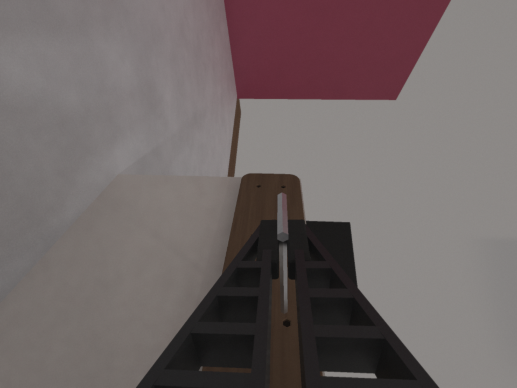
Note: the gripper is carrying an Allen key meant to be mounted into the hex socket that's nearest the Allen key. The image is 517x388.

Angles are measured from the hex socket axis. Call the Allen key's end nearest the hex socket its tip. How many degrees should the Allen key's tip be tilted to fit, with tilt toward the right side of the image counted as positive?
-4°
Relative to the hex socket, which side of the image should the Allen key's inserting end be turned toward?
Left
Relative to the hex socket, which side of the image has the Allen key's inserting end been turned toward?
Right
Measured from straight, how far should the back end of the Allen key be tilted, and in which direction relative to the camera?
7°, toward the camera
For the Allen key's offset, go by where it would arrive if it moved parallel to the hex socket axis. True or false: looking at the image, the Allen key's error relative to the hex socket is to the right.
False
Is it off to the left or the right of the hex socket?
left
